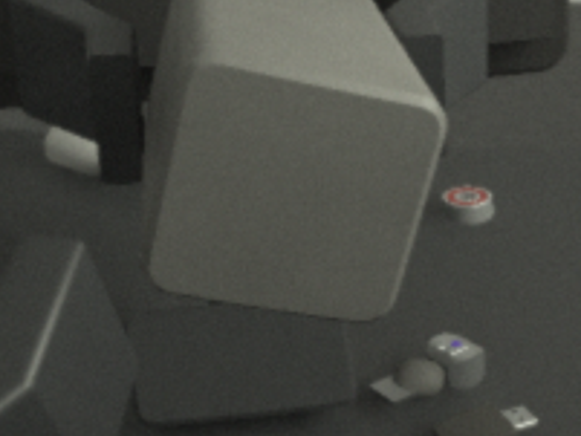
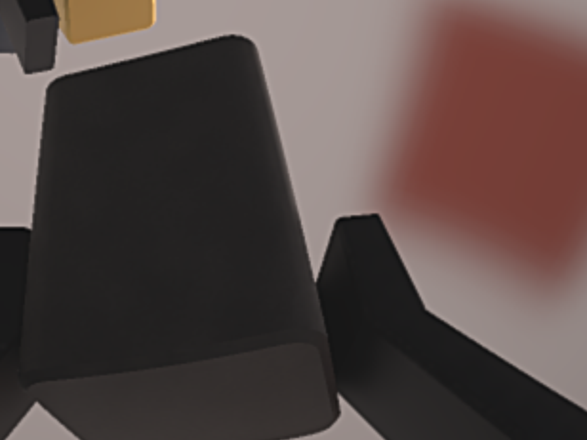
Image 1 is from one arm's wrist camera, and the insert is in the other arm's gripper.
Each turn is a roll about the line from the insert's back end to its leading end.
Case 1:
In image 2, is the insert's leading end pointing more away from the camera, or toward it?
Away
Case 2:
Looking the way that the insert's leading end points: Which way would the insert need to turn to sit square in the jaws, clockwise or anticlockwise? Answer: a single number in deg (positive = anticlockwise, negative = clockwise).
-17
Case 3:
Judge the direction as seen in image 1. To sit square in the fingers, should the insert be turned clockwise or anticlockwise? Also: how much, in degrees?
17 degrees anticlockwise
